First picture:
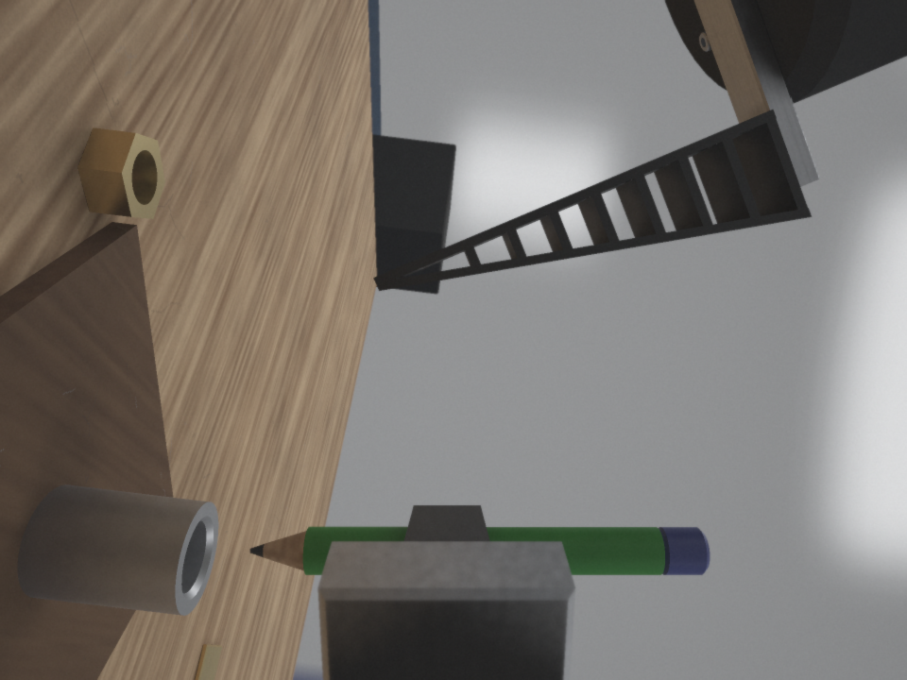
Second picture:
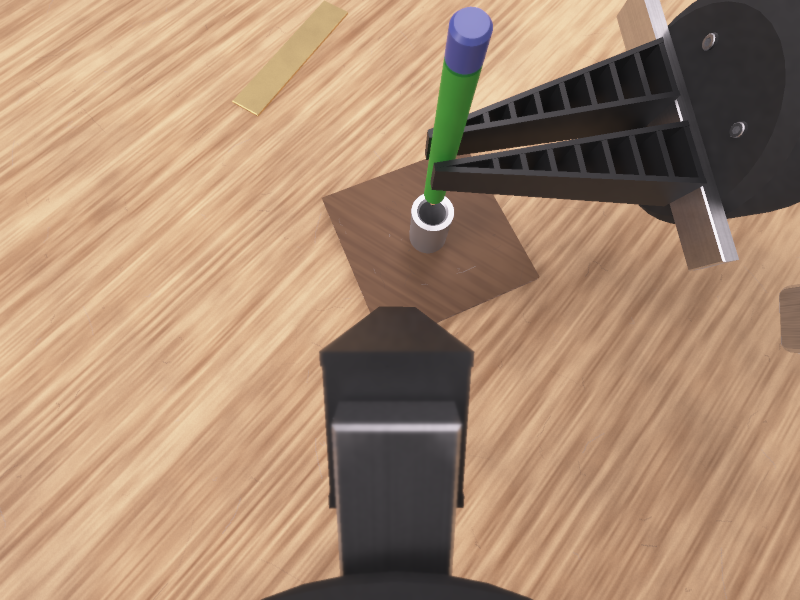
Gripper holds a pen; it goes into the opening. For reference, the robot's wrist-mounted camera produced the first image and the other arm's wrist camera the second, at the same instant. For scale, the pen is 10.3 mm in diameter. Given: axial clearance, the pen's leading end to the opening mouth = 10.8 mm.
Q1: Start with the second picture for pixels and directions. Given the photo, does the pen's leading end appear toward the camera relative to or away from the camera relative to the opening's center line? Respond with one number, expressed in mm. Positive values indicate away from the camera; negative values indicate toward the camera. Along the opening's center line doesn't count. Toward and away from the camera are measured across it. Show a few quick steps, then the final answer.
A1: The second picture: leading end at x=432, y=204, opening at x=432, y=211
The first picture: leading end at x=250, y=550, opening at x=198, y=557
Let g be the gap along the axis, d the offset away from the second picture's camera, and s the offset to the right in the second picture
s ≈ -1.1 mm
In the second picture it looks 3.2 mm out along the axis: 0.5 g + 0.87 d = 3.2
In the first picture it looks 10.4 mm out along the axis: 0.95 g + 0.07 d - 0.29 s = 10.4
Solving: g = 10.8 mm, d = -2.5 mm
Answer: -2.5
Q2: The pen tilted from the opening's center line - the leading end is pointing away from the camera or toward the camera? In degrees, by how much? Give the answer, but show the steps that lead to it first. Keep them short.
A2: Leading end at x=432, y=204
50 mm back along its center line: x=444, y=150
If it were straight, that would be at x=445, y=136
The difference has a component of 13.0 px toward the camera
At about 2.22 px/mm, that's 13.0 / 2.22 = 5.9 mm
Its back end leans asin(5.9 / 50) = 7° that way, so its leading end points away from the camera
Answer: 7° away
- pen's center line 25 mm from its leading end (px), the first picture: x=362, y=550
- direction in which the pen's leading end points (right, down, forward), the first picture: [-1.00, 0.00, -0.01]
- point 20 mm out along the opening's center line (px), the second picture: x=437, y=191
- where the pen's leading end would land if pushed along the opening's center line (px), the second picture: x=430, y=215
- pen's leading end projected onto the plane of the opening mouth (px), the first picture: x=202, y=544
